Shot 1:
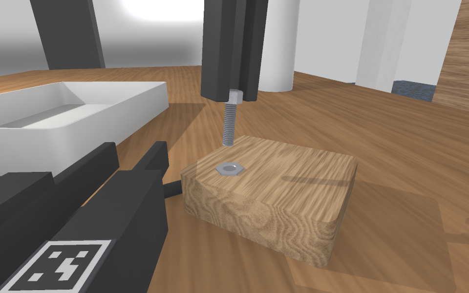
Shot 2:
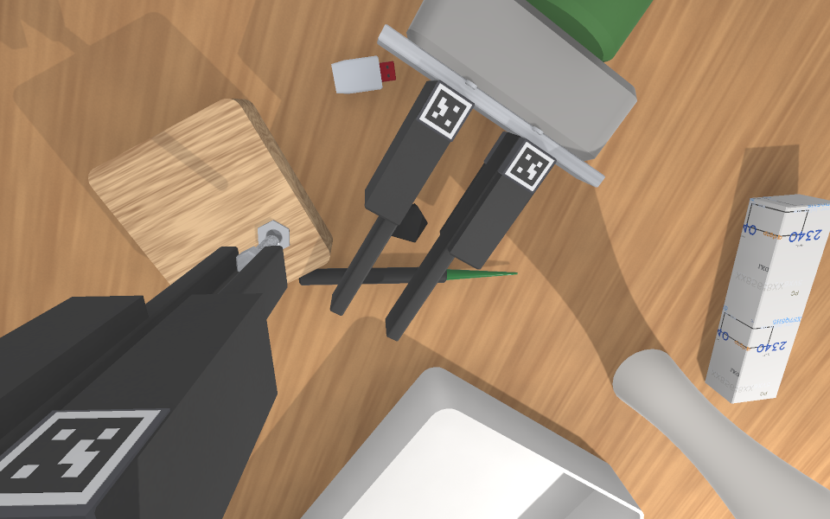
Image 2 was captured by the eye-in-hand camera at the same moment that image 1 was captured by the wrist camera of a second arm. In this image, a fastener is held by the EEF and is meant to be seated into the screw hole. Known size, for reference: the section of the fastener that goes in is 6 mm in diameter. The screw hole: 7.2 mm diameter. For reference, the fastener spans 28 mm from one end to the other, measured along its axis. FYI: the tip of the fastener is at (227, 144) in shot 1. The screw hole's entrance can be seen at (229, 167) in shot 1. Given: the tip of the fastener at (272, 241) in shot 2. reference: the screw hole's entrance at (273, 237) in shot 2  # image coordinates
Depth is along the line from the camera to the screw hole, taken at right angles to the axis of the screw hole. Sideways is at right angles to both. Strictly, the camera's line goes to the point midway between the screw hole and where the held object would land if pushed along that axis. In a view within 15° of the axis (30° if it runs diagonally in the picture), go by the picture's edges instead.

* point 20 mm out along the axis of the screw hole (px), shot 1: (228, 134)
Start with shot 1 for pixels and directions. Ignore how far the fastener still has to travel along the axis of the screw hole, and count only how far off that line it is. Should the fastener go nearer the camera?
No
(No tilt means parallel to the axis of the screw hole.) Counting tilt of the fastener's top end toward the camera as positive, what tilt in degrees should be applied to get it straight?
2.7°
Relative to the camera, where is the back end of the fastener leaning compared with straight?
Away from the camera
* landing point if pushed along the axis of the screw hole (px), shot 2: (278, 231)
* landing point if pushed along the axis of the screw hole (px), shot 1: (228, 171)
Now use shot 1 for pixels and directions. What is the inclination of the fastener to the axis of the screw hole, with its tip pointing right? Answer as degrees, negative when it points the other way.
-5.6
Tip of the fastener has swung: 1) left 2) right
1
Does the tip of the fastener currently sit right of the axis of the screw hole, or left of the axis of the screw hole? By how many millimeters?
left, 0.7 mm
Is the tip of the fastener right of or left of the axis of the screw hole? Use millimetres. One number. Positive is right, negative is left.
-0.7
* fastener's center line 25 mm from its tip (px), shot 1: (231, 96)
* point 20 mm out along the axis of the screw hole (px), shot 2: (264, 251)
